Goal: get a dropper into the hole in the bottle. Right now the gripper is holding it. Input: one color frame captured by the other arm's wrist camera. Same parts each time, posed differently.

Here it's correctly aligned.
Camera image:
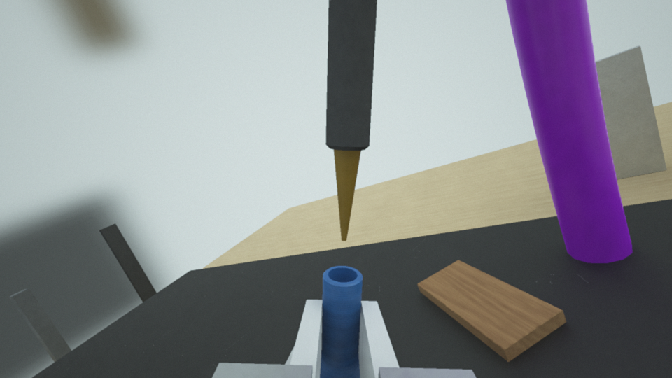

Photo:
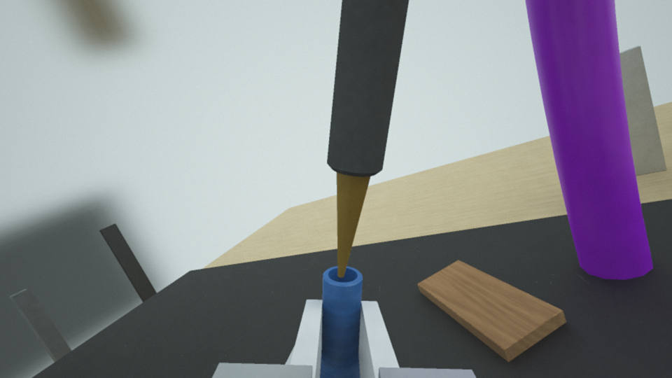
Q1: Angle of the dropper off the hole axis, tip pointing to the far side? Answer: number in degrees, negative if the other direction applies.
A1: 6
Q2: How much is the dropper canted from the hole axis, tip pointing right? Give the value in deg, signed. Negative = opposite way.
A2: -4
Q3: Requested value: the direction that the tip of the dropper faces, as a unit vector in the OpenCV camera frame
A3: [-0.10, 0.94, 0.32]

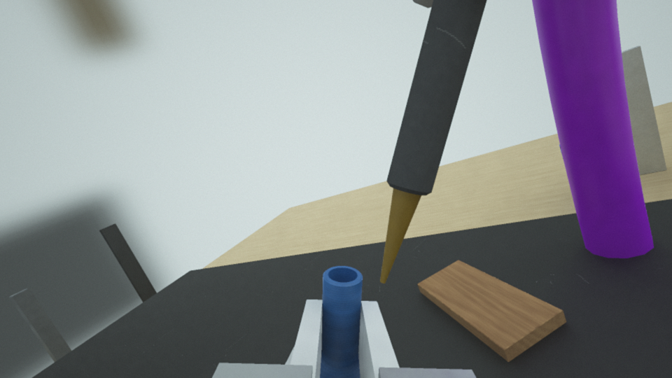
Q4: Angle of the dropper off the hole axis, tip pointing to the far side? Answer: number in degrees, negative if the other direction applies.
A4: -4
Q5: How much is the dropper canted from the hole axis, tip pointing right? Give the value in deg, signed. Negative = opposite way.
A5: -11
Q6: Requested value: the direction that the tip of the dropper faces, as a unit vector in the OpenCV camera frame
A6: [-0.22, 0.96, 0.17]

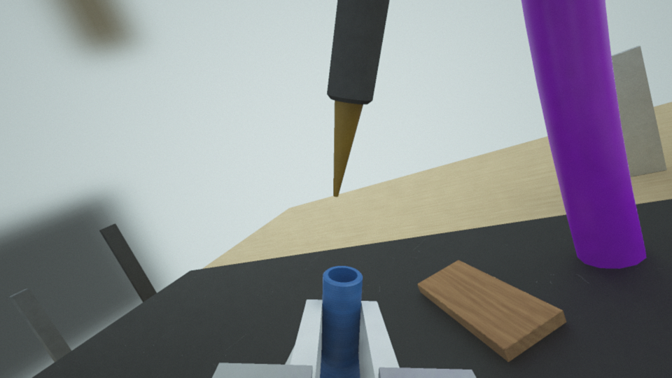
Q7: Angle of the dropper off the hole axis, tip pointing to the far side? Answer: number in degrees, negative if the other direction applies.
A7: 8
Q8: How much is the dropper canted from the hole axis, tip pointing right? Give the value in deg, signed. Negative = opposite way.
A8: -6
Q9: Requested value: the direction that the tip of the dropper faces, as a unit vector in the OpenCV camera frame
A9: [-0.13, 0.92, 0.36]

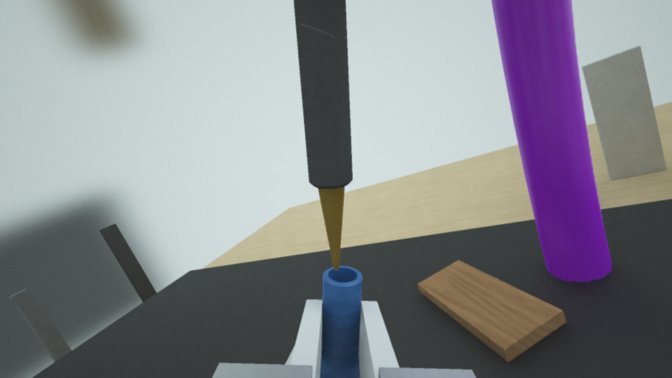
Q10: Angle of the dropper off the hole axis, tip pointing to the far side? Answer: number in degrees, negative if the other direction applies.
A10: 5
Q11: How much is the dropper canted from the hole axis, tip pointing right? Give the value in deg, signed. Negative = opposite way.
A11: 5
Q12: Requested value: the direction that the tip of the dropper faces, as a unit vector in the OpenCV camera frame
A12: [0.05, 0.95, 0.30]
